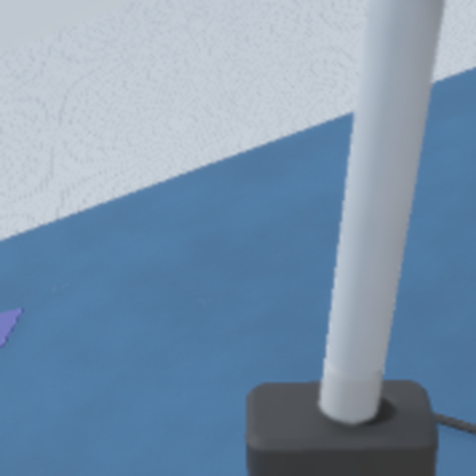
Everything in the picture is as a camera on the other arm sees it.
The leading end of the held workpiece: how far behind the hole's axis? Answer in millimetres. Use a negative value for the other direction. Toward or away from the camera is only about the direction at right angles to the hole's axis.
-2.0
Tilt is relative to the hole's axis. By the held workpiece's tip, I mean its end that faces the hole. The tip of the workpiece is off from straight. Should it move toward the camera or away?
toward
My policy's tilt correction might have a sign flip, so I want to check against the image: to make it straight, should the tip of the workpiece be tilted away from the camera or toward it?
The tip should be tilted toward the camera.
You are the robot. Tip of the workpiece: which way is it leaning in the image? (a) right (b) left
b
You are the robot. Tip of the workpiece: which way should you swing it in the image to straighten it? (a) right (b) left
a
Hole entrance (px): [365, 407]
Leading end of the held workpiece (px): [347, 410]
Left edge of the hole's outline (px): [334, 406]
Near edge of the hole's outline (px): [365, 423]
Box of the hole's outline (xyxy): [334, 392, 396, 423]
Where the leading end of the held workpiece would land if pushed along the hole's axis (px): [347, 413]
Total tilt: 6 deg
